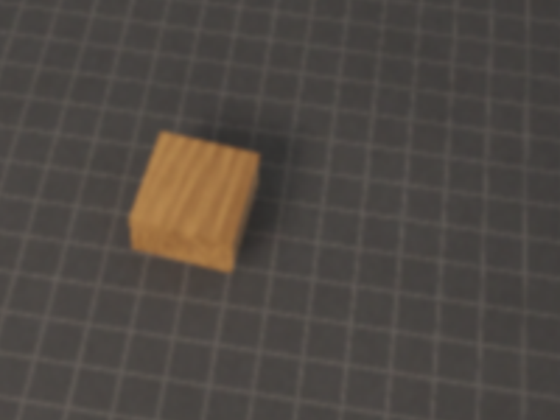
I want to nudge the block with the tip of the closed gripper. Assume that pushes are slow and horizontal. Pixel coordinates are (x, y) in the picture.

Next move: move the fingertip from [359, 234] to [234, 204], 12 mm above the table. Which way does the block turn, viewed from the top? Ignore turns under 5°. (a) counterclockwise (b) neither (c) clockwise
b
